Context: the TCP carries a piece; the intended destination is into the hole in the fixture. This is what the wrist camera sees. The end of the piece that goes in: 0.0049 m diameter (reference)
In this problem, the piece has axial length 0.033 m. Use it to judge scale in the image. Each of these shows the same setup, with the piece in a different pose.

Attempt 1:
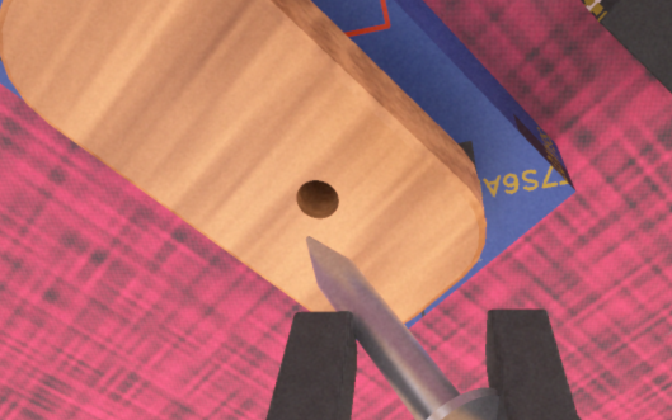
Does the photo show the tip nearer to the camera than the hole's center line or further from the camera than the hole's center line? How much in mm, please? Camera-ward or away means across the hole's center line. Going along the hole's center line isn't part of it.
Nearer, 0.1 mm
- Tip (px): [308, 238]
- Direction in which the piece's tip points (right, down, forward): [-0.53, -0.64, 0.55]
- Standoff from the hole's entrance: 10.2 mm

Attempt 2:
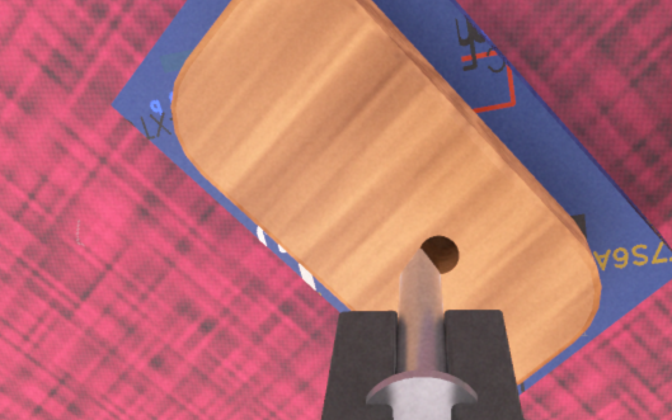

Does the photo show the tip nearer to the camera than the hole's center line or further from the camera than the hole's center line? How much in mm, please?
Nearer, 2.2 mm
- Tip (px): [420, 251]
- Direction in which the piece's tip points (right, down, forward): [-0.02, -0.57, 0.82]
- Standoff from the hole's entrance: 6.4 mm

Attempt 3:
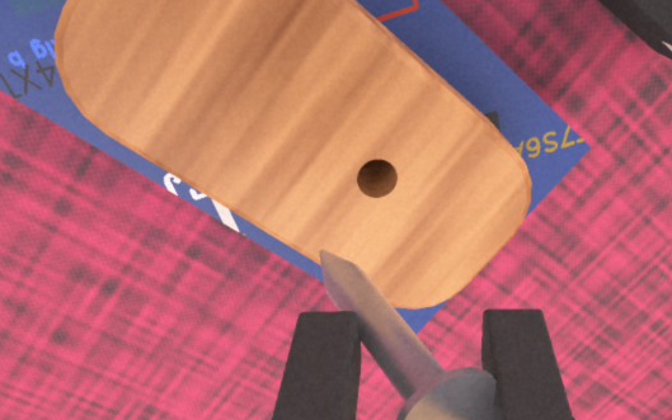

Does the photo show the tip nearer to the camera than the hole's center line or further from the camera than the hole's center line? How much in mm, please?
Further, 1.9 mm
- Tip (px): [321, 251]
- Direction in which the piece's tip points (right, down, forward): [-0.47, -0.56, 0.69]
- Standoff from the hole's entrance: 11.7 mm

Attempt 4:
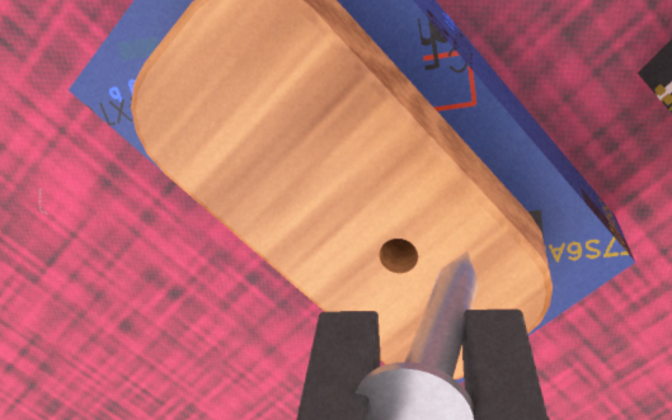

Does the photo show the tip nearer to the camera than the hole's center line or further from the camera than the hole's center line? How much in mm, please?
Nearer, 5.8 mm
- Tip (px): [466, 254]
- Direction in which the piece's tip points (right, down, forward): [0.19, -0.54, 0.82]
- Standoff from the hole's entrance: 8.8 mm

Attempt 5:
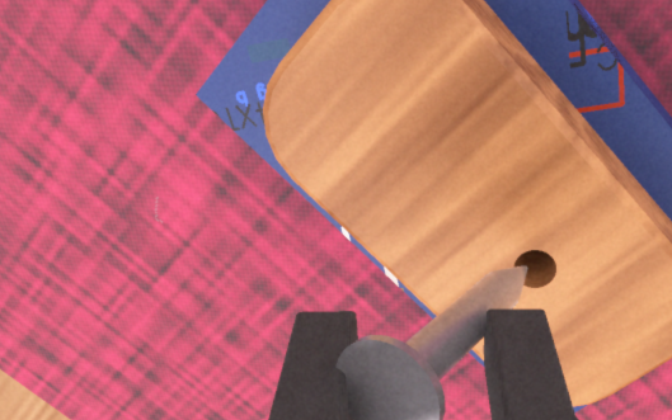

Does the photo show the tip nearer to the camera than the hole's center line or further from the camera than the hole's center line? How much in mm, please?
Nearer, 1.8 mm
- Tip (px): [524, 268]
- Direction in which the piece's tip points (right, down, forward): [0.48, -0.42, 0.77]
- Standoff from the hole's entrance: 3.3 mm

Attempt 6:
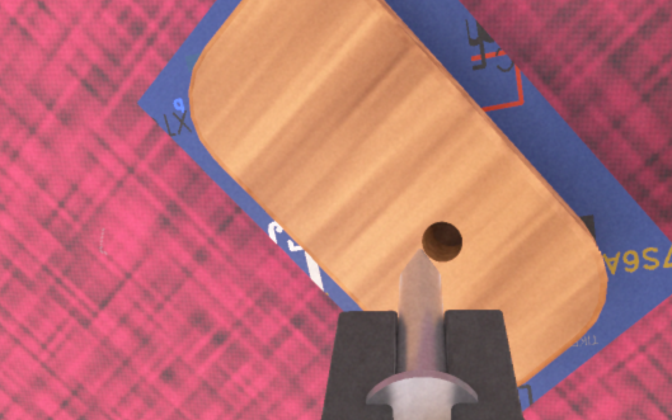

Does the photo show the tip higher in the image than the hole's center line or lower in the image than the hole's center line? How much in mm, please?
Higher, 0.1 mm
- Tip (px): [420, 251]
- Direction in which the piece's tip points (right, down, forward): [-0.02, -0.57, 0.82]

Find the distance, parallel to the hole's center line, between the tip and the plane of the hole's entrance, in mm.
Unclear from nearly end-on: probably 1 to 12 mm. A look from the side would help.

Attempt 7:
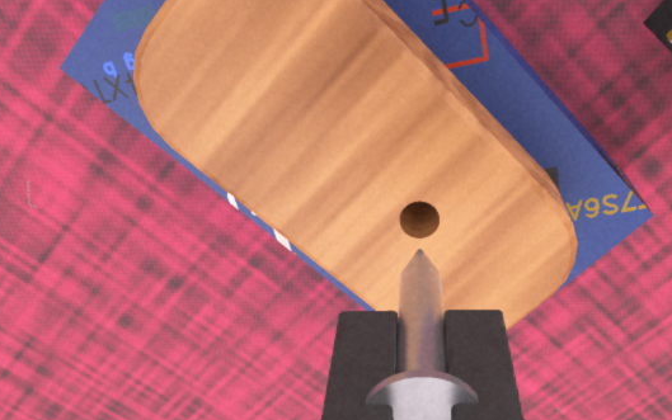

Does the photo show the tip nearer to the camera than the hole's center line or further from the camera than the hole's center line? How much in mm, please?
0.0 mm
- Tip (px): [420, 251]
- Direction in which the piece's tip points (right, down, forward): [-0.02, -0.57, 0.82]
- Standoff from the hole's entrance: 9.2 mm
